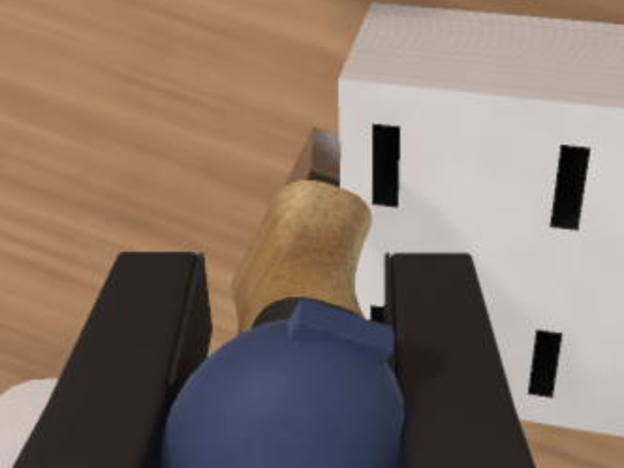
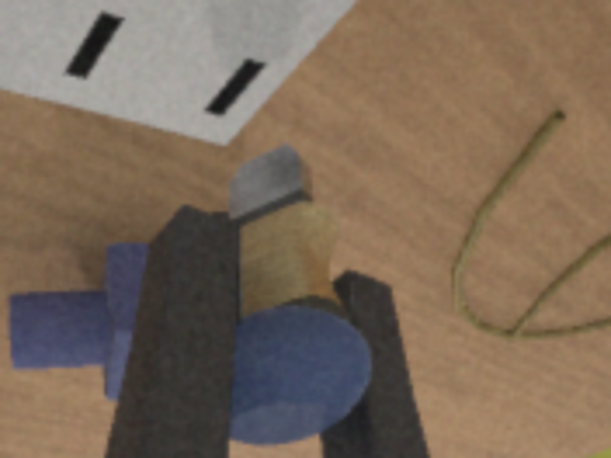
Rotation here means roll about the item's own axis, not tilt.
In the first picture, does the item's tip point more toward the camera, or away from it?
away

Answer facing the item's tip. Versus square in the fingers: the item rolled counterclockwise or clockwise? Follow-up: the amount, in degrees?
counterclockwise, 23.7°

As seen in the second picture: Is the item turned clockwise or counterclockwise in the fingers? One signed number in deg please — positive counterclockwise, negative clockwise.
-23.7

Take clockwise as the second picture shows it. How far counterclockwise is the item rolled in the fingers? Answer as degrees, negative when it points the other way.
-23.7
